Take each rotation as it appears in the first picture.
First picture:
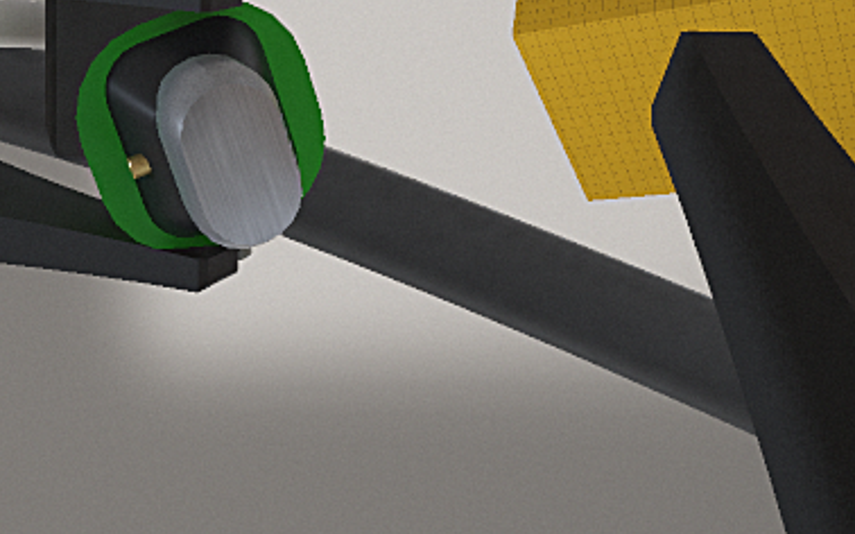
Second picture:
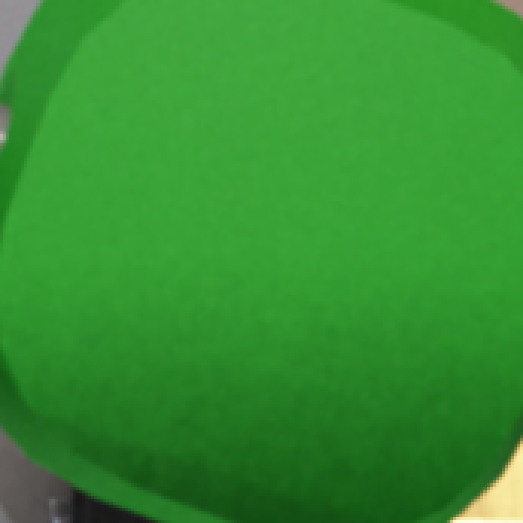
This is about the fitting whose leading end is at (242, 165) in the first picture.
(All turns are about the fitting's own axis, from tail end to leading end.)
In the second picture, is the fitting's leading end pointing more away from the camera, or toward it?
away
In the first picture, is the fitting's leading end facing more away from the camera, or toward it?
toward
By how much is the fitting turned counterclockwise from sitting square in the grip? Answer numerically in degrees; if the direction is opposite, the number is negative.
19.2
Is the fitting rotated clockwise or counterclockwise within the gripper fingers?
counterclockwise
